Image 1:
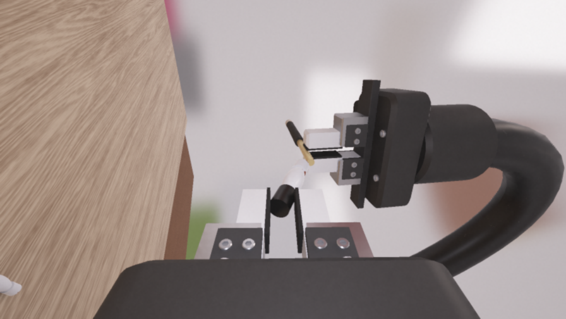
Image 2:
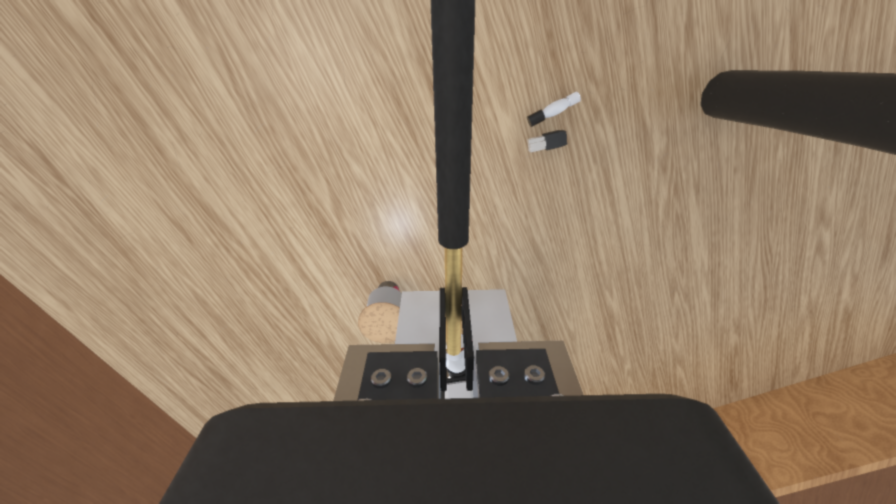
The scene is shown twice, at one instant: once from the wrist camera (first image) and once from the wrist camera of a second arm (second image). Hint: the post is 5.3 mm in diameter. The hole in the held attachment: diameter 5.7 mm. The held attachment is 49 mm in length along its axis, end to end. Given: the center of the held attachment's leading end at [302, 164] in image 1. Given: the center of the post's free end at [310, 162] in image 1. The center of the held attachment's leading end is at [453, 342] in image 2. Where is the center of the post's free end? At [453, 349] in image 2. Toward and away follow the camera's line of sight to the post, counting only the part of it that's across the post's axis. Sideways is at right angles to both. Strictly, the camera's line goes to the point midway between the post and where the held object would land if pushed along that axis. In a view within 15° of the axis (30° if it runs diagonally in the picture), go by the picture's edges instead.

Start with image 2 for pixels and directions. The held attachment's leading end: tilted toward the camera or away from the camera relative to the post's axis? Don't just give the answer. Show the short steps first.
Leading end at [453, 342]
30 mm back along its center line: [457, 361]
If it were straight, that would be at [453, 388]
The difference has a component of 22.8 px away from the camera
At about 1.92 px/mm, that's 22.8 / 1.92 = 11.9 mm
Its rear end leans asin(11.9 / 30) = 23° that way, so its leading end points toward the camera
Final answer: Toward
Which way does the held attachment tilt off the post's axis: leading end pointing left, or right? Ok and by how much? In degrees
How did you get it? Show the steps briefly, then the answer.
Leading end at [453, 342]
30 mm back along its center line: [457, 361]
If it were straight, that would be at [453, 388]
The difference has a component of 3.9 px right
At about 2.24 px/mm, that's 3.9 / 2.24 = 1.7 mm
Its rear end leans asin(1.7 / 30) = 3° that way, so its leading end points left
Final answer: 3 deg left
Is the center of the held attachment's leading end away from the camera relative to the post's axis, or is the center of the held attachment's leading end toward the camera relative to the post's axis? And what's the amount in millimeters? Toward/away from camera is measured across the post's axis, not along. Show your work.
Image 2: leading end at [453, 342], post at [453, 349]
Image 1: leading end at [302, 164], post at [310, 162]
Let g be the gap along the axis, d the offset away from image 2's camera, and s the offset to the right in image 2
s ≈ -0.2 mm
In image 2 it looks -2.8 mm out along the axis: 0.63 g - 0.78 d = -2.8
In image 1 it looks -5.8 mm across the axis (right is positive): -0.89 d - 0.45 s = -5.8
Solving: g = 3.7 mm, d = 6.6 mm
Final answer: 6.6 mm away
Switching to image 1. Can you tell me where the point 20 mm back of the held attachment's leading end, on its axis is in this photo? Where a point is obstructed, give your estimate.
[294, 179]
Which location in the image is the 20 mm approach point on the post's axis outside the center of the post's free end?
[317, 174]
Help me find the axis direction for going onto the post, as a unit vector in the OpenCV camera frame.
[-0.09, -0.37, 0.93]
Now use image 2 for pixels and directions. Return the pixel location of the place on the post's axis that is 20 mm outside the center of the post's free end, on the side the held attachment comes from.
[453, 382]
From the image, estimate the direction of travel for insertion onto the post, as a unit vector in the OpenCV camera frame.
[-0.01, -0.81, -0.59]
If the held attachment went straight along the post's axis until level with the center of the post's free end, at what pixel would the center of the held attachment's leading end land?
[453, 335]
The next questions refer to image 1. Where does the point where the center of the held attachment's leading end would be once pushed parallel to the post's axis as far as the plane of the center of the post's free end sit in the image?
[301, 162]
